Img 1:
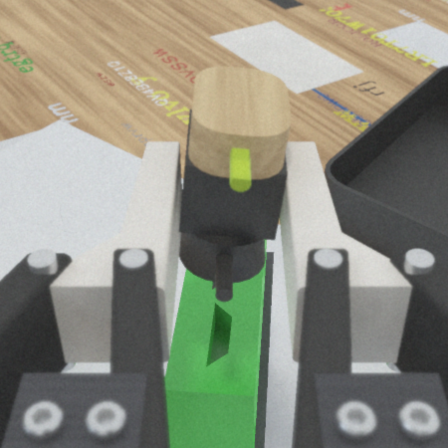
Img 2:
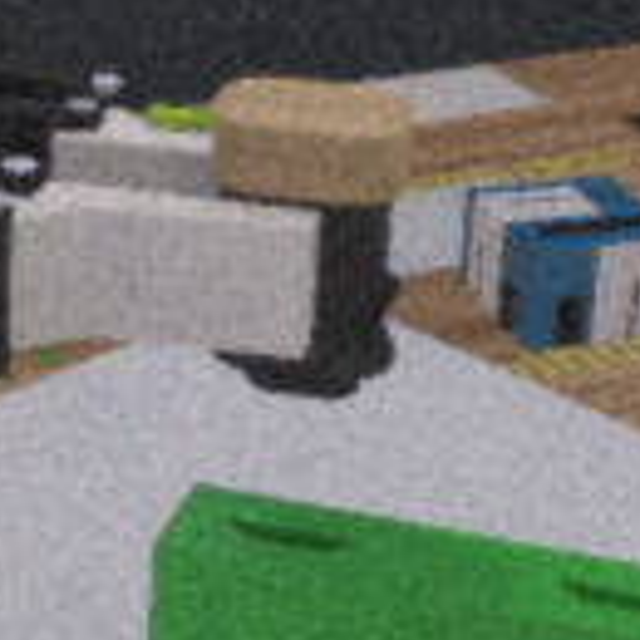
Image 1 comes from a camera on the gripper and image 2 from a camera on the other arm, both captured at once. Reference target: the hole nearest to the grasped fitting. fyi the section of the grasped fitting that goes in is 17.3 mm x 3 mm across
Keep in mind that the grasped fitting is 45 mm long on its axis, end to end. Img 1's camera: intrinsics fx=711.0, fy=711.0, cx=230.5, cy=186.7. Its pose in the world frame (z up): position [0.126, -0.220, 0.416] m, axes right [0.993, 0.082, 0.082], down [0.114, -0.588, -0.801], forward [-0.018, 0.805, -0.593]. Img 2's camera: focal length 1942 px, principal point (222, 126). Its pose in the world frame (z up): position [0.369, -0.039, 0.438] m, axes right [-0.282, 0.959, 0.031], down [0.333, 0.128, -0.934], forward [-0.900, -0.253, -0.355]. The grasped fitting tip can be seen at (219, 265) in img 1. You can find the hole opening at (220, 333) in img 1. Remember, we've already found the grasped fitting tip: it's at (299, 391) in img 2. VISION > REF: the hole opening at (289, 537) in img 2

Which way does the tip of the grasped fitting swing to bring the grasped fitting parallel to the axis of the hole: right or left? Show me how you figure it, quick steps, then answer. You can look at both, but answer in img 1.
Tip at (219, 265)
30 mm back along its center line: (233, 161)
If it were straight, that would be at (217, 160)
The difference has a component of 15.5 px right
At about 4.72 px/mm, that's 15.5 / 4.72 = 3.3 mm
Its back end leans asin(3.3 / 30) = 6° that way, so its tip points left
So: right
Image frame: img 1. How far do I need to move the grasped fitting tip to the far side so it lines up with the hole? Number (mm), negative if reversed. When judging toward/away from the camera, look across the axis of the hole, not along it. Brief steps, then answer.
Img 1: tip at (219, 265), hole at (220, 333)
Img 2: tip at (299, 391), hole at (289, 537)
Let g be the gap along the axis, d the offset away from img 1's camera, and s the offset to the right in img 1
s ≈ -0.1 mm
In img 1 it looks 15.8 mm out along the axis: 0.67 g + 0.74 d = 15.8
In img 2 it looks 21.0 mm out along the axis: 0.88 g - 0.05 d - 0.47 s = 21.0
Solving: g = 23.8 mm, d = -0.2 mm
So: 0.2
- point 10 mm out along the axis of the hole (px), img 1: (220, 306)
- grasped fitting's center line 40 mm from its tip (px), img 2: (311, 140)
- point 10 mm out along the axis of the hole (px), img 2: (293, 477)
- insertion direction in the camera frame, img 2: [-0.05, 0.96, 0.28]
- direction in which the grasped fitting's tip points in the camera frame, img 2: [-0.03, 0.92, 0.38]
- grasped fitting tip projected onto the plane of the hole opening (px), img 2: (288, 537)
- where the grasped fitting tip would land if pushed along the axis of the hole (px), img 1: (220, 334)
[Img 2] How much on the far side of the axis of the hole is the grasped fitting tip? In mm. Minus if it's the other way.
0.1
